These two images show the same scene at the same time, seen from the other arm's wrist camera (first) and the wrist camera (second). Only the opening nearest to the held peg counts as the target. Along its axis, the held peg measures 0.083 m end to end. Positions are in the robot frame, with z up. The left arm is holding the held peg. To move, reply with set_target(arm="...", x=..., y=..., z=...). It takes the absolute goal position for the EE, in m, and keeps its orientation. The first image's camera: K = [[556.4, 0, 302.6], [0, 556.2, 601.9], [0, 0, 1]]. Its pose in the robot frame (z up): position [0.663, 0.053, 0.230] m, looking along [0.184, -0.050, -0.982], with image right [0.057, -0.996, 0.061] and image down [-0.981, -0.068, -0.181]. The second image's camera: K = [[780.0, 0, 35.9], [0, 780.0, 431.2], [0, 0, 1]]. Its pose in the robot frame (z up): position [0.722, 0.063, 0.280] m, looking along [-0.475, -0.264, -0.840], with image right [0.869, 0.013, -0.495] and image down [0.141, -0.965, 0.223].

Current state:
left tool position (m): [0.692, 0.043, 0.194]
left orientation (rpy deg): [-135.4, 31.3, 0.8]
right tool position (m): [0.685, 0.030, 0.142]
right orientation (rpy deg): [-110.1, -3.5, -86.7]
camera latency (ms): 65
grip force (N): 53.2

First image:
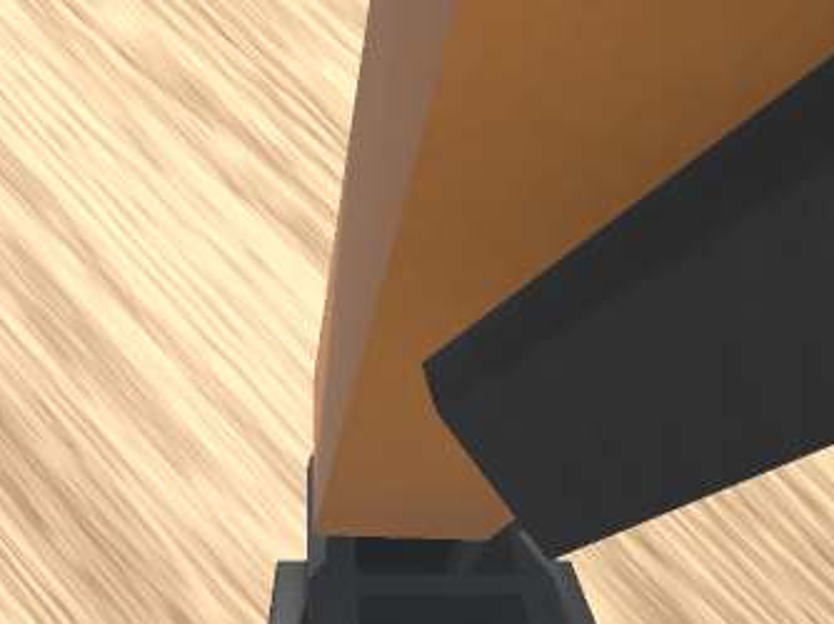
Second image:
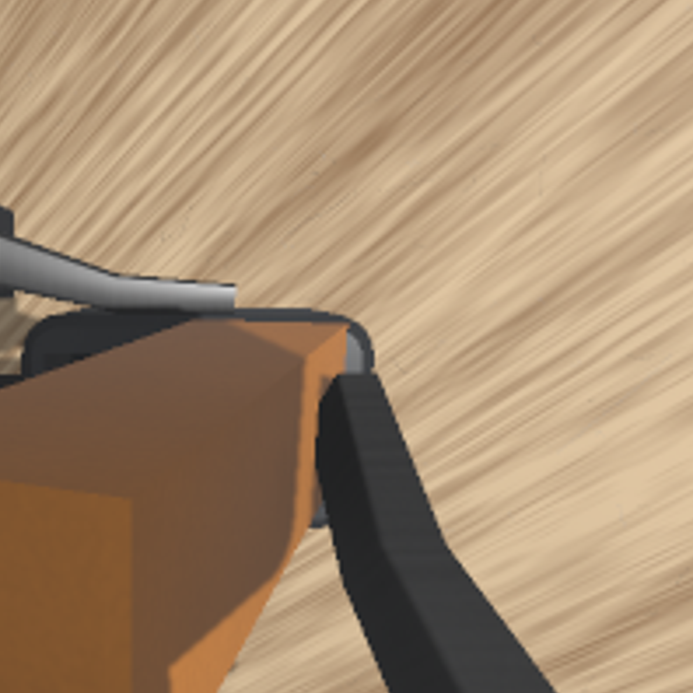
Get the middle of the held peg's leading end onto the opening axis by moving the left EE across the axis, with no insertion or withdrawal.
set_target(arm="left", x=0.693, y=0.037, z=0.194)
